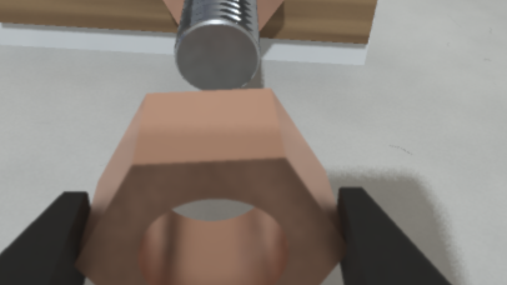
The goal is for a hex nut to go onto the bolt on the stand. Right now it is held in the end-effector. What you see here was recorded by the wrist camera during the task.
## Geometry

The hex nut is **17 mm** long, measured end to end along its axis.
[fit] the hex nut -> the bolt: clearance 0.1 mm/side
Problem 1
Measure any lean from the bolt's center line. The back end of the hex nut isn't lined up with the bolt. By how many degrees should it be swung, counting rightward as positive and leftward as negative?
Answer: -2.6°
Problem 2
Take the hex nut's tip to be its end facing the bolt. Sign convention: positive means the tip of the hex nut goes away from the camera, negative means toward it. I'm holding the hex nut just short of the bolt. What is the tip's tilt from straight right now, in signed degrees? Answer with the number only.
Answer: 4.7
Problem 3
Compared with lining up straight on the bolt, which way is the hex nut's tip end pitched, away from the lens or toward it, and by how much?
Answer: Away from the lens, 4.7°
